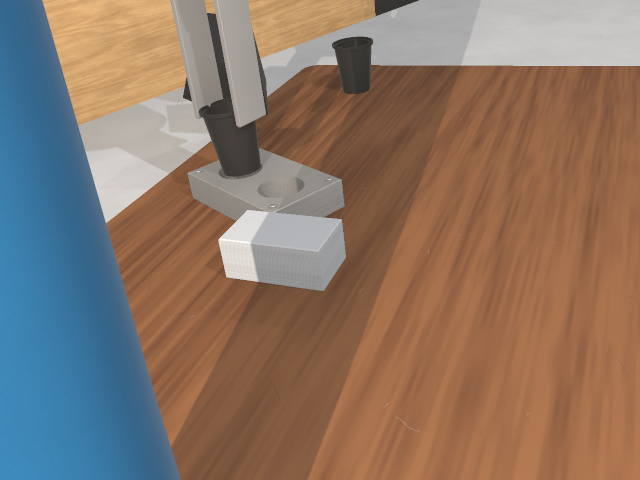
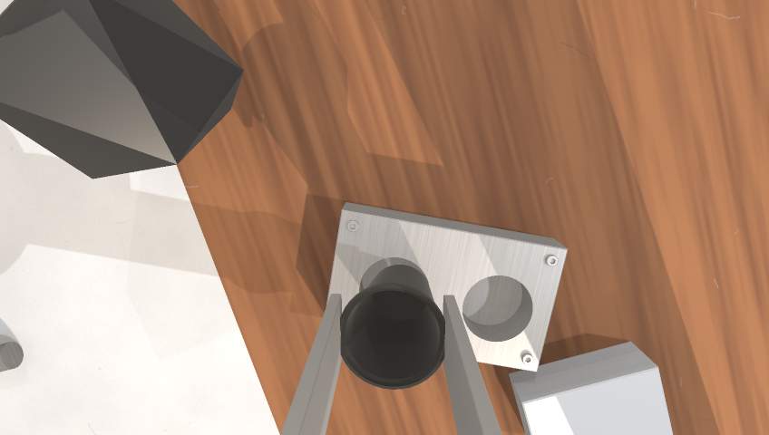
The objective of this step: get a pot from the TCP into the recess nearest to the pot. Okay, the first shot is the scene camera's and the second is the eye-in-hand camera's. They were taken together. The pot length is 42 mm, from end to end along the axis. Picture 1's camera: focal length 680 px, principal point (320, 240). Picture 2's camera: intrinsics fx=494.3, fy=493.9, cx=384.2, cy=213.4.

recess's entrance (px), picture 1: (240, 169)
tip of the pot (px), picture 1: (242, 169)
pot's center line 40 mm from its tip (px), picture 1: (227, 108)
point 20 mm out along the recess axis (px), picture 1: (235, 140)
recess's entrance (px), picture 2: (394, 291)
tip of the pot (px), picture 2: (400, 293)
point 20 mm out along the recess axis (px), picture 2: (394, 310)
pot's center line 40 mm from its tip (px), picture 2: (392, 335)
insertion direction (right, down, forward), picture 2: [0.02, -0.19, 0.98]
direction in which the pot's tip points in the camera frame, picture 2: [0.09, -0.18, 0.98]
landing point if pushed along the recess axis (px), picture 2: (400, 292)
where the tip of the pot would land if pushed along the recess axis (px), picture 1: (242, 170)
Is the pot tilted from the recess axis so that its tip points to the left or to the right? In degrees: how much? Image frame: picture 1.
right, 3°
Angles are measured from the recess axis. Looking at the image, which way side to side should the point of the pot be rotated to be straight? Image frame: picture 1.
Left
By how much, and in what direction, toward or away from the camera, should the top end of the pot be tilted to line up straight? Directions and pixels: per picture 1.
4° toward the camera
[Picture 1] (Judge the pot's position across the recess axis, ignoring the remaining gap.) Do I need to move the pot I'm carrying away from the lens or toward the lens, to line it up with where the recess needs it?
I need to move it away from the lens.
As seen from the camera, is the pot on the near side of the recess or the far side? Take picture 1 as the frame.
near
